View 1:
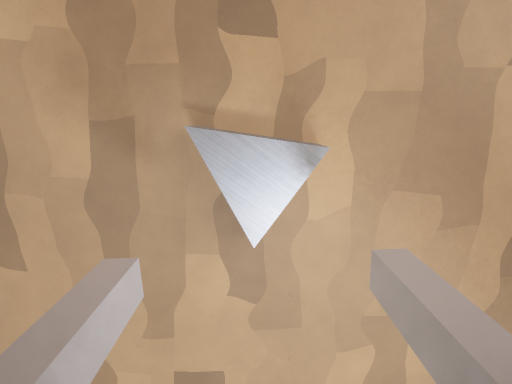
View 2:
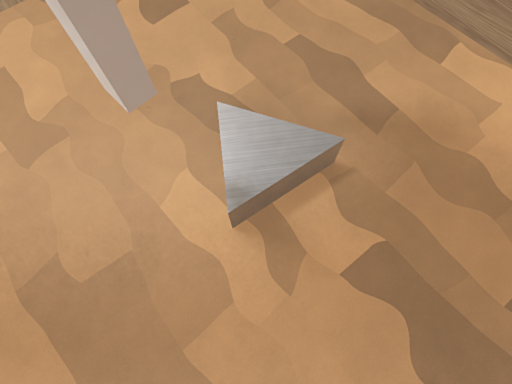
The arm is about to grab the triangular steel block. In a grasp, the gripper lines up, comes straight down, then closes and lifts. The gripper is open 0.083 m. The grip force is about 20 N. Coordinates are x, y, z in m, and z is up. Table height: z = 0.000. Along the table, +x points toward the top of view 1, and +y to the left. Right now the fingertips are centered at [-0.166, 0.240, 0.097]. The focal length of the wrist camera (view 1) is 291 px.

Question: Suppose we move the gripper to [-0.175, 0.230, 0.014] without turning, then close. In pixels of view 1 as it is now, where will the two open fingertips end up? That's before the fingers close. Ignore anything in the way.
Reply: [205, 223] and [333, 218]

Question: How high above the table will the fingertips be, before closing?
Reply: 0.014 m

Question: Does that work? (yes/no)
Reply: no

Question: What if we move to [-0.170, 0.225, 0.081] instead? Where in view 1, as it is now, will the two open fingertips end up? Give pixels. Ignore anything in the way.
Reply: [194, 264] and [391, 257]

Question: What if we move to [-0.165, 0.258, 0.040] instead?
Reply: [147, 221] and [298, 216]

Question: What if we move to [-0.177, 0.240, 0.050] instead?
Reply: [175, 249] and [333, 244]
